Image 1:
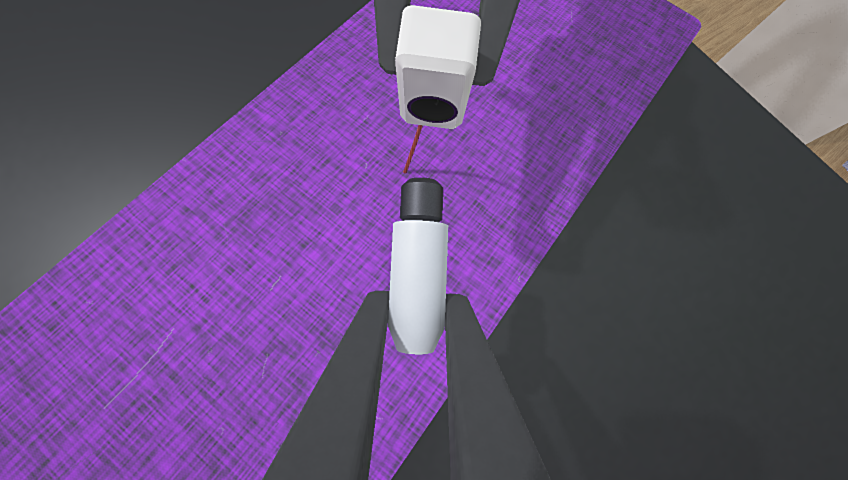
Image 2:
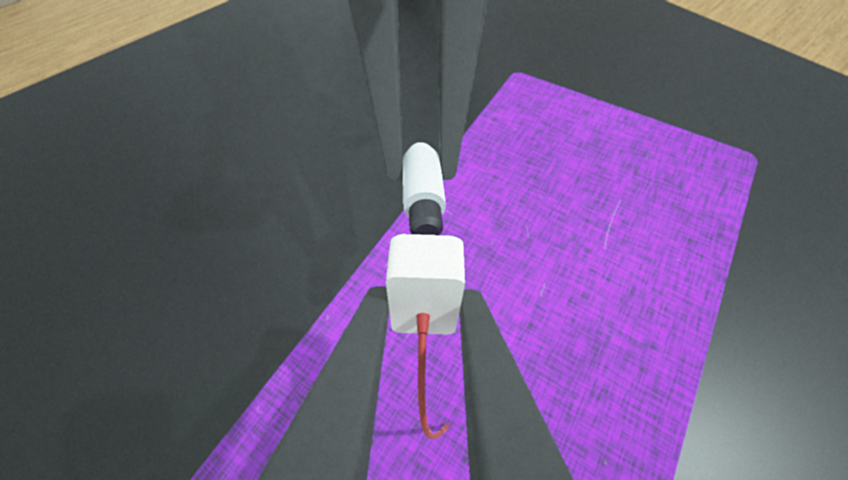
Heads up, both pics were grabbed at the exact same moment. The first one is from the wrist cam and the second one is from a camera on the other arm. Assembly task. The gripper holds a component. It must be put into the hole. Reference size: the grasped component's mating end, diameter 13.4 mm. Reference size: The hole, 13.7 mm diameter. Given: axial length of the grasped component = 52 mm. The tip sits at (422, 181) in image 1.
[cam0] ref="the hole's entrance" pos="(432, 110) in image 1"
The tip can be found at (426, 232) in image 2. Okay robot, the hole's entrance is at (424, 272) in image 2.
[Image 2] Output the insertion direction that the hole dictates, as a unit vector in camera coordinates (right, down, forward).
[-0.03, 0.78, -0.62]

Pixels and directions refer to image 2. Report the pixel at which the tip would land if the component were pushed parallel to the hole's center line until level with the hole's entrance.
(425, 280)

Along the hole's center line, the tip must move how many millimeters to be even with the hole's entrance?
22 mm

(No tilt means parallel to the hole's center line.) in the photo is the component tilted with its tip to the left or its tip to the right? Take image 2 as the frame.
right

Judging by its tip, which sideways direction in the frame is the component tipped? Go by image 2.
Right

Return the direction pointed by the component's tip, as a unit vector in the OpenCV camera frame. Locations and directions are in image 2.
[0.06, 0.75, -0.66]

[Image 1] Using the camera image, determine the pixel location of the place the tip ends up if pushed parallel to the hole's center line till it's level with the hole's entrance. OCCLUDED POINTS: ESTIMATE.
(431, 117)

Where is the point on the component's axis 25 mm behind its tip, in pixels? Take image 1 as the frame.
(419, 260)

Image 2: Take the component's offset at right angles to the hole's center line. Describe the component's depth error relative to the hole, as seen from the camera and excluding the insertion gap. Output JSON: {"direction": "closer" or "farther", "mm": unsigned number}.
{"direction": "farther", "mm": 5}

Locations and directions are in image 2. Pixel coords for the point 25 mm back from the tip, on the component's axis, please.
(423, 190)

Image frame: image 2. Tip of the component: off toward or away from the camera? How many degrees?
Toward, 3°

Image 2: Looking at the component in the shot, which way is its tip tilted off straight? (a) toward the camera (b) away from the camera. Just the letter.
a

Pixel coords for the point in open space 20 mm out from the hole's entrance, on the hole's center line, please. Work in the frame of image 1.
(424, 170)

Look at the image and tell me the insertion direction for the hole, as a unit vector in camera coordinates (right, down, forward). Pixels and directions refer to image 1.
[0.13, -0.98, 0.16]
